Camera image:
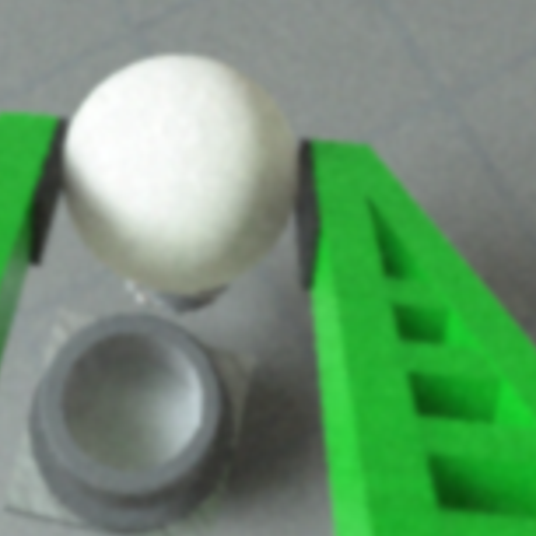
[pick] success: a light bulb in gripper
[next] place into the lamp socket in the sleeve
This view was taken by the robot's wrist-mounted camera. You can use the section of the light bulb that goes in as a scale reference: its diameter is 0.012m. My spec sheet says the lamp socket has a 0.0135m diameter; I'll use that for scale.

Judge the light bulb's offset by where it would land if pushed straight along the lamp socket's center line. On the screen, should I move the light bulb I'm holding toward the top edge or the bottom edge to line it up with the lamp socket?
bottom
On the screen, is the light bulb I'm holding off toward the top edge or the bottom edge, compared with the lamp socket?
top
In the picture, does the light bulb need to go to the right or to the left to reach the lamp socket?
It needs to go to the left.
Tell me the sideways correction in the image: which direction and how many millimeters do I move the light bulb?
Left, 4.6 mm
